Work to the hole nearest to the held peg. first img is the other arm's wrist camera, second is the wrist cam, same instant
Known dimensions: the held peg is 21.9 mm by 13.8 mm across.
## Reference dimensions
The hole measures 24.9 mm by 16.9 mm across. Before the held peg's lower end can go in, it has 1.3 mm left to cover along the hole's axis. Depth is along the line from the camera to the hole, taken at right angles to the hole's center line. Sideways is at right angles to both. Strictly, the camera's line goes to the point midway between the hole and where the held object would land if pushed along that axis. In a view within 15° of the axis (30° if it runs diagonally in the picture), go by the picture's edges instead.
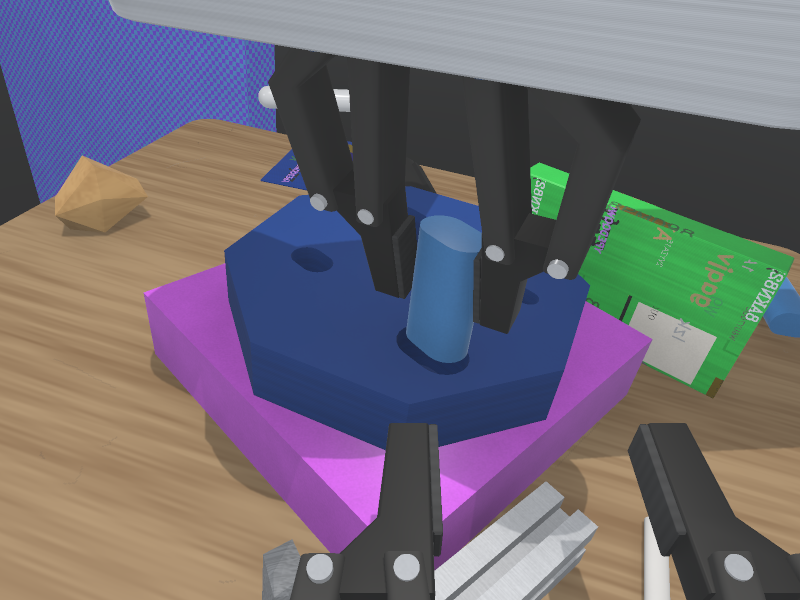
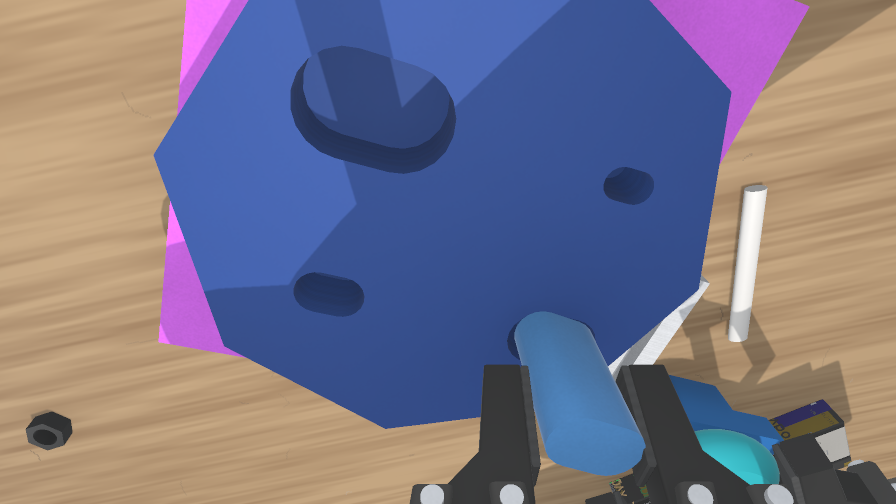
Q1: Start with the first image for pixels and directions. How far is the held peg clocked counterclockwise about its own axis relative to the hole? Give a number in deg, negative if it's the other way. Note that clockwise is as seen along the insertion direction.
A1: -5
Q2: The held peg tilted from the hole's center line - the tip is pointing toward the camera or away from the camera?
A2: toward
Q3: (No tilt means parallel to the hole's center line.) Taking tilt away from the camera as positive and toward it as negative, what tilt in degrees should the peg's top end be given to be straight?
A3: -2°
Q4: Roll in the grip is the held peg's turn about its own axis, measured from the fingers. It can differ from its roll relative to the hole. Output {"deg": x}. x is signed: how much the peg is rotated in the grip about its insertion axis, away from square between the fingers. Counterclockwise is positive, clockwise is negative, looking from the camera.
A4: {"deg": -23}
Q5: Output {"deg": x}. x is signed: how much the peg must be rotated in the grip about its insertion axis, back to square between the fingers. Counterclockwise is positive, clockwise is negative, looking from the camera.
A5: {"deg": 23}
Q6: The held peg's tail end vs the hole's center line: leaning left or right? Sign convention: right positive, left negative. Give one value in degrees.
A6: -1
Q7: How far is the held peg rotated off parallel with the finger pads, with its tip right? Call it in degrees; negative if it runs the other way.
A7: -3
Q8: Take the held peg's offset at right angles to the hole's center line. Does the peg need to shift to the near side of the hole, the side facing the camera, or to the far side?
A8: near
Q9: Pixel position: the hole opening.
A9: (432, 348)
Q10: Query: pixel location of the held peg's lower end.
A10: (436, 340)
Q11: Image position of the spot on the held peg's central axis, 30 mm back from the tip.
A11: (450, 258)
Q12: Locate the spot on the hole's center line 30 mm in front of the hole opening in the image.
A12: (447, 267)
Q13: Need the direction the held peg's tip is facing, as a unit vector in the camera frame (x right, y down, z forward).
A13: [-0.10, 0.82, 0.57]
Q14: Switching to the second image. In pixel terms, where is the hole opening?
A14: (551, 341)
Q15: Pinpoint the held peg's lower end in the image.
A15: (553, 337)
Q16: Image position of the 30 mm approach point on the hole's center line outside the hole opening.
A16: (584, 425)
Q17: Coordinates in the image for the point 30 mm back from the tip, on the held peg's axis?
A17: (584, 419)
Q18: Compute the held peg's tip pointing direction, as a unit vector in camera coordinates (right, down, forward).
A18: [-0.06, -0.46, 0.89]
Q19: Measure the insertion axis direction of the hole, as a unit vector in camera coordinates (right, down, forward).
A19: [-0.08, -0.49, 0.87]
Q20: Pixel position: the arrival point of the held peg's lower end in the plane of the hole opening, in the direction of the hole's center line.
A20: (552, 334)
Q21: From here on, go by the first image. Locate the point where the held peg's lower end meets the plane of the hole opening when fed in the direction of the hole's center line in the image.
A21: (435, 344)
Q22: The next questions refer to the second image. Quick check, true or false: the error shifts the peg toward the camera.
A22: True
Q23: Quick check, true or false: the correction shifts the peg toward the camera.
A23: False
